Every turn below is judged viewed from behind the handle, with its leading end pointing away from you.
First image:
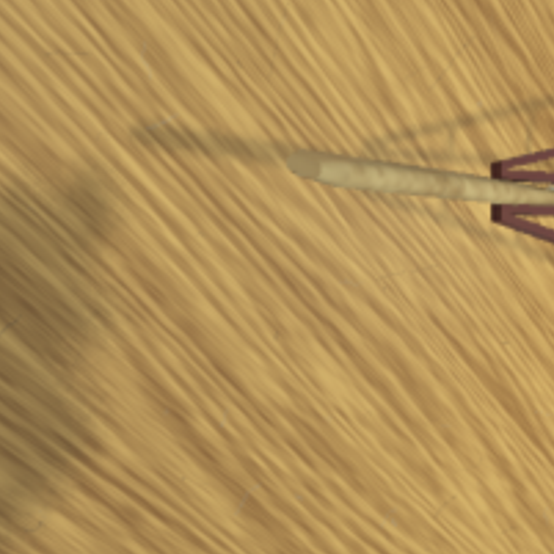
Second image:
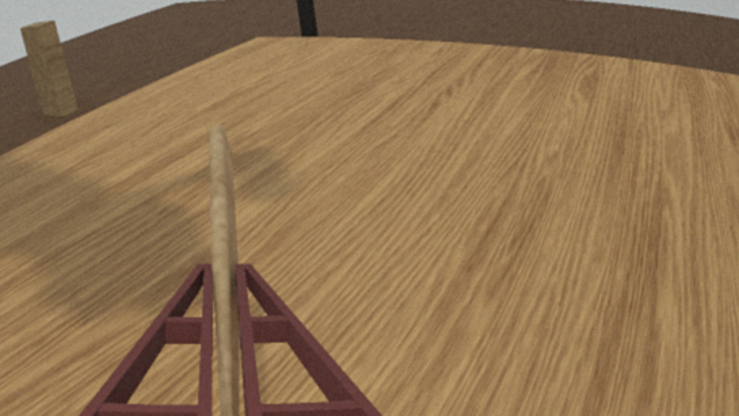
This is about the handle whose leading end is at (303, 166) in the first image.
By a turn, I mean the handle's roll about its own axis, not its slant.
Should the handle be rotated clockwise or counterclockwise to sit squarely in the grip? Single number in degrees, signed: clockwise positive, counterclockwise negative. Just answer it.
15
